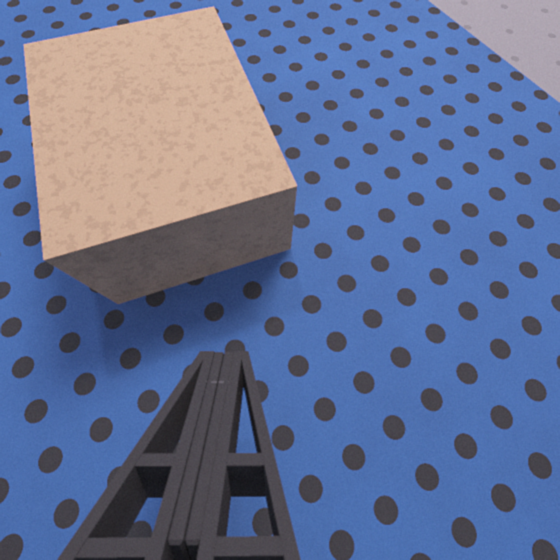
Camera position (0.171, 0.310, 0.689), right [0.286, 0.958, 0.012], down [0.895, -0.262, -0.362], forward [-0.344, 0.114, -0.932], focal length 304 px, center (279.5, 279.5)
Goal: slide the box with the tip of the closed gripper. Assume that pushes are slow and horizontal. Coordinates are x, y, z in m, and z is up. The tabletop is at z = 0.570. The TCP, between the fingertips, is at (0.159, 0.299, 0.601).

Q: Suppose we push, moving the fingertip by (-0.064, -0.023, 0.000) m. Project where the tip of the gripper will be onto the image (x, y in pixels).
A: (117, 199)

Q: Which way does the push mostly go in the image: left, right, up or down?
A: up

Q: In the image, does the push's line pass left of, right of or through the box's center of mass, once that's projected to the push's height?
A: Left of it

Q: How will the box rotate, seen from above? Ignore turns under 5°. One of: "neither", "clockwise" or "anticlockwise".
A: clockwise

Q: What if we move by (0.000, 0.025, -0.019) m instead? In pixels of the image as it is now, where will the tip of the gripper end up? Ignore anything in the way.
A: (305, 349)

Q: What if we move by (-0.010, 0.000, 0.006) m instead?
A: (214, 327)
